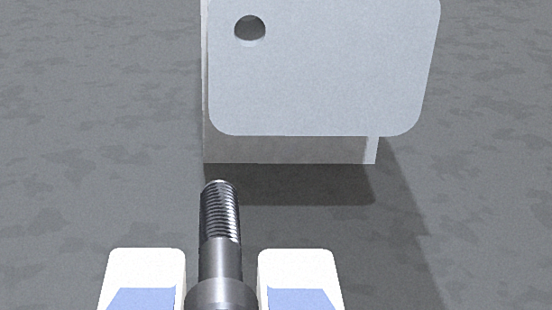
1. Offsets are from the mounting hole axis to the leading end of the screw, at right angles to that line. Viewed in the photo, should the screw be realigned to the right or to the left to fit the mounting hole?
Right
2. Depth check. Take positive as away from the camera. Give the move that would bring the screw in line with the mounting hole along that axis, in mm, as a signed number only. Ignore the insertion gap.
-6.0
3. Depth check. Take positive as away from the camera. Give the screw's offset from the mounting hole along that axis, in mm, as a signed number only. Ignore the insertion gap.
+6.0
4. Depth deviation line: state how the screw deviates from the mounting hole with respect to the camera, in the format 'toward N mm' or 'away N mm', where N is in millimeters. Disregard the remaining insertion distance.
away 6.0 mm
